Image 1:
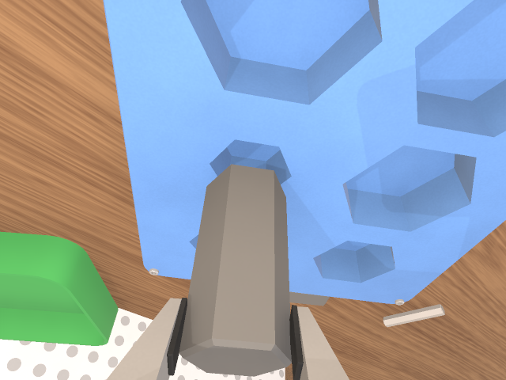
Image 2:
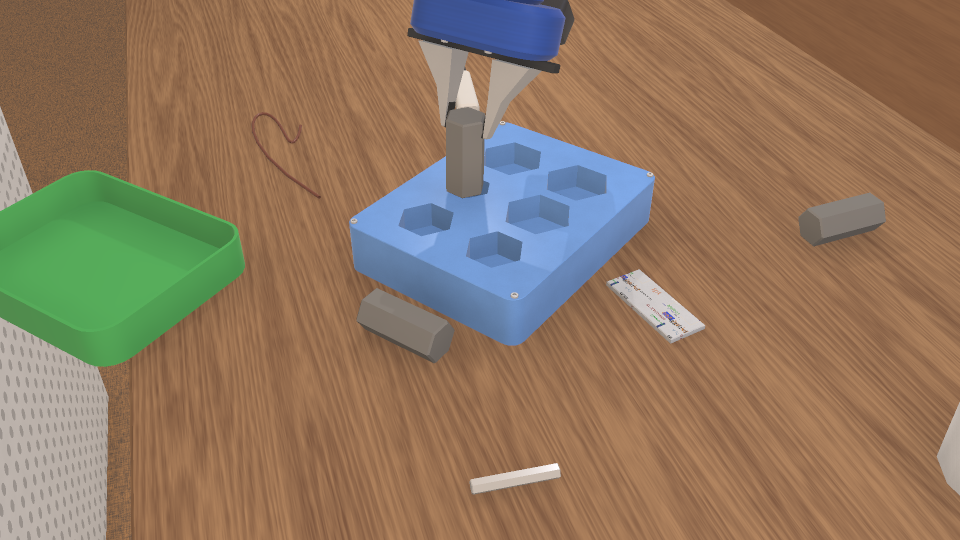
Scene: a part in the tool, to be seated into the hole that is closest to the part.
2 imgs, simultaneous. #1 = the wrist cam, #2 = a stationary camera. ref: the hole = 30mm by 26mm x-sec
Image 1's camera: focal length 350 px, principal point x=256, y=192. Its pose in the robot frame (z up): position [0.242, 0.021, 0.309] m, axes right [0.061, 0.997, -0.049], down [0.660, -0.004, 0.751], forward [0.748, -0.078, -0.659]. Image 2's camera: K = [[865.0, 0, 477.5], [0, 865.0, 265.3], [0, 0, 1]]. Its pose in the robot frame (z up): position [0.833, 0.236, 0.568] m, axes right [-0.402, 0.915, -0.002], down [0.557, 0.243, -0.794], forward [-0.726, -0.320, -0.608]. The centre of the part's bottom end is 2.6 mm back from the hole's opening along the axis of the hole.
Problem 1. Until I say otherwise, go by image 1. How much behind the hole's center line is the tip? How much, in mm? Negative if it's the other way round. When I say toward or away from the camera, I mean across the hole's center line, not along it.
8
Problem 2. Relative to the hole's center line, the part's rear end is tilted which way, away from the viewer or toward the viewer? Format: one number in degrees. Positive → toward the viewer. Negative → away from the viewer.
0
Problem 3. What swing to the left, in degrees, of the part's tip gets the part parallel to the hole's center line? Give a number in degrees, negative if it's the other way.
-1
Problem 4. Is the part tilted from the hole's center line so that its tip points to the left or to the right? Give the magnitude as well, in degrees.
1° left
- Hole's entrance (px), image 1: x=251, y=170
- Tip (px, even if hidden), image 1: x=247, y=189
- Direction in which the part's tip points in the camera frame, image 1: [0.03, -0.75, 0.66]
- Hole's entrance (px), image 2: x=471, y=187
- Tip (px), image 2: x=465, y=188
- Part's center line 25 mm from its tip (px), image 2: x=465, y=159
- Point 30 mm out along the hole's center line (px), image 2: x=471, y=152
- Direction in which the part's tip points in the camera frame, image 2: [-0.02, 0.79, 0.61]
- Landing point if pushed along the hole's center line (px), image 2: x=465, y=191
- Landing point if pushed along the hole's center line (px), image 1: x=247, y=184
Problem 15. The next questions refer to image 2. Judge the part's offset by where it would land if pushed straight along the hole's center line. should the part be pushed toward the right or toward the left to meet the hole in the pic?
toward the right
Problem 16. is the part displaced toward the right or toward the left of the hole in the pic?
toward the left
